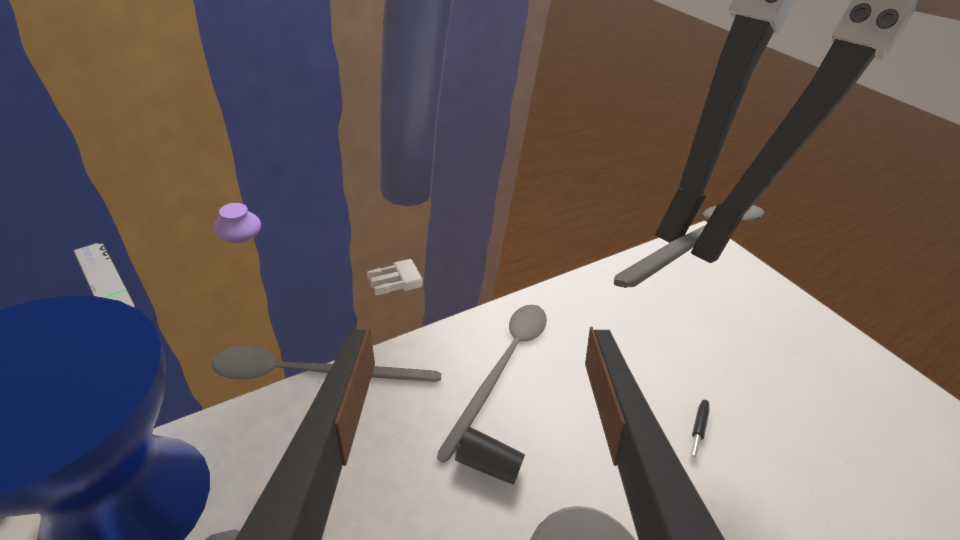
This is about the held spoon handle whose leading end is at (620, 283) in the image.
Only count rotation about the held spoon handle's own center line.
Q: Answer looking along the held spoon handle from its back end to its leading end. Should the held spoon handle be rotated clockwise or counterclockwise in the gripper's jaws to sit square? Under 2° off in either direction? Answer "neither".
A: counterclockwise
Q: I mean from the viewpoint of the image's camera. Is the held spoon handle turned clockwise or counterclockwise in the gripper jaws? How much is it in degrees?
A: counterclockwise, 21.0°
